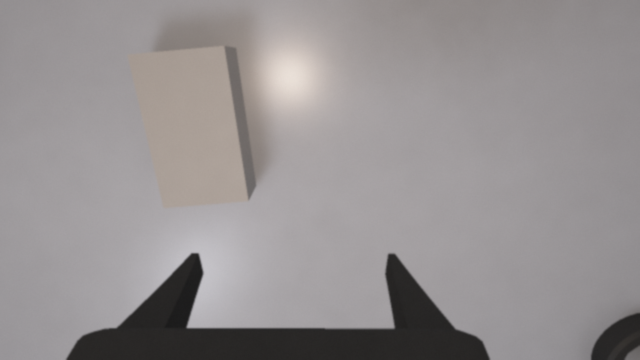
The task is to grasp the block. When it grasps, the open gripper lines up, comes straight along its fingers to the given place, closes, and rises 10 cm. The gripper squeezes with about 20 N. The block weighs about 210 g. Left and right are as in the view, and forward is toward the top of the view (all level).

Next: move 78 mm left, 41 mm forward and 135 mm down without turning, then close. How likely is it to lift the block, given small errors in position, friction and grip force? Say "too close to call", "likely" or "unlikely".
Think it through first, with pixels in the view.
Open fingertips: [146, 119] and [253, 120]
Their height above the table: 10 mm
Way in: clear.
The fingers overlap it by 28 mm from their tips.
Width at the pads: 64 mm
Once gripped, the pads press on it about 5° from head-on.
Weight: about 210 g
Center of mass: [199, 128]
The pads can hold that.
Answer: likely

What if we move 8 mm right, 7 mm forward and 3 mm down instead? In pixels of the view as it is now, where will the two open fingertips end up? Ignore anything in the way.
[220, 245] and [405, 246]

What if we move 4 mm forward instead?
[200, 253] and [387, 254]
